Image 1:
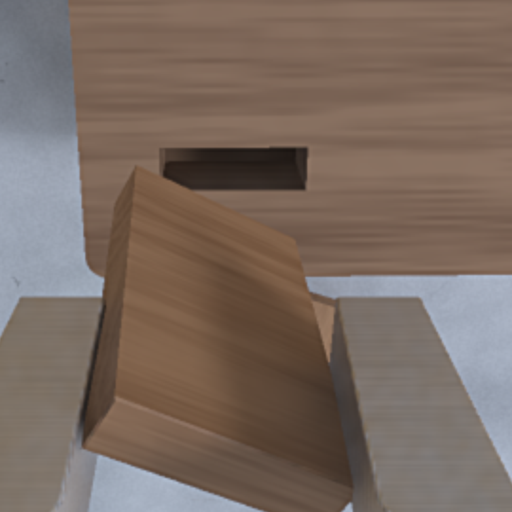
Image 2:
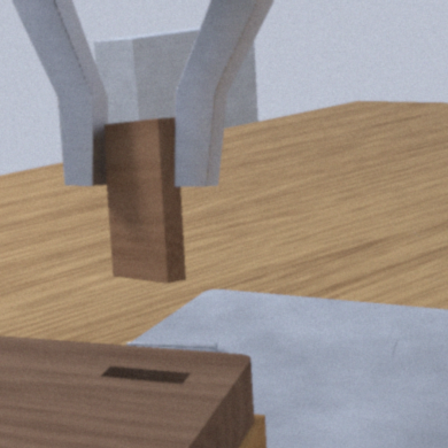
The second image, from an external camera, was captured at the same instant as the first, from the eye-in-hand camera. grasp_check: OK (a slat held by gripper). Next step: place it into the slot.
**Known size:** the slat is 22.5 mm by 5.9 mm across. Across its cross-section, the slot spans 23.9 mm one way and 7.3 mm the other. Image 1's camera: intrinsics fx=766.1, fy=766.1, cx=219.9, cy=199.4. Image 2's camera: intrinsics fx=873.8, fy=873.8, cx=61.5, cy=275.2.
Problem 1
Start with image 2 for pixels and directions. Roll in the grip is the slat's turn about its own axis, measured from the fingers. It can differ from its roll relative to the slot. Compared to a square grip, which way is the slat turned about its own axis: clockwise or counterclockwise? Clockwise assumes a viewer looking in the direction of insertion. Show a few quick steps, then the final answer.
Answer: Across its tip, its midline runs from [139, 279] to [157, 276]
Square in the fingers, that would run from [143, 280] to [152, 276]
So it's rolled about 29° clockwise
Answer: clockwise
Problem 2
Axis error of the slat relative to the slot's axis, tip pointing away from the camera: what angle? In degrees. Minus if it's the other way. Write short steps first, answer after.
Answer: Tip at [148, 278]
30 mm back along its center line: [140, 161]
If it were straight, that would be at [138, 162]
The difference has a component of 2.8 px farther from the camera
At about 0.66 px/mm, that's 2.8 / 0.66 = 4.2 mm
Its rear end leans asin(4.2 / 30) = 8° that way, so its tip points closer to the camera
Answer: -8
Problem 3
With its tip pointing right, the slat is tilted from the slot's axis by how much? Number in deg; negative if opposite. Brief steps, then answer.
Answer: Tip at [148, 278]
30 mm back along its center line: [140, 161]
If it were straight, that would be at [138, 162]
The difference has a component of 2.9 px right
At about 4.01 px/mm, that's 2.9 / 4.01 = 0.7 mm
Its rear end leans asin(0.7 / 30) = 1° that way, so its tip points left
Answer: -1
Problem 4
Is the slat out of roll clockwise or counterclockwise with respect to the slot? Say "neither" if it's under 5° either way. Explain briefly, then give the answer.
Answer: Across its tip, its midline runs from [139, 279] to [157, 276]
Matched to the slot, that would run from [143, 280] to [152, 276]
So it's rolled about 29° clockwise
Answer: clockwise
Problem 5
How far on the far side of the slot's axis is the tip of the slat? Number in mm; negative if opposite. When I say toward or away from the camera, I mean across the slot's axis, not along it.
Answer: -4.1
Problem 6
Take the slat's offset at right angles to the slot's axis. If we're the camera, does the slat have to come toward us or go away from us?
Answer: away from us
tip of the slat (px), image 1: [206, 220]
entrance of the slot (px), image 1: [233, 169]
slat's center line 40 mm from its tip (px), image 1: [226, 470]
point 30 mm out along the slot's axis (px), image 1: [242, 243]
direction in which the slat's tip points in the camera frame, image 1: [-0.06, -0.47, 0.88]
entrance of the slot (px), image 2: [145, 374]
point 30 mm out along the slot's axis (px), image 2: [135, 269]
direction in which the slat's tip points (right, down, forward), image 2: [0.08, 0.99, 0.14]
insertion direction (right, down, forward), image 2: [0.11, 0.95, 0.28]
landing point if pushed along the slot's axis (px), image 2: [157, 379]
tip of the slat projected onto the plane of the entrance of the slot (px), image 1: [205, 154]
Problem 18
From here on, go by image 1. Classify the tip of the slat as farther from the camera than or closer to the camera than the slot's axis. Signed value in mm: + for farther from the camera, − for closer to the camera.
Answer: -2.8
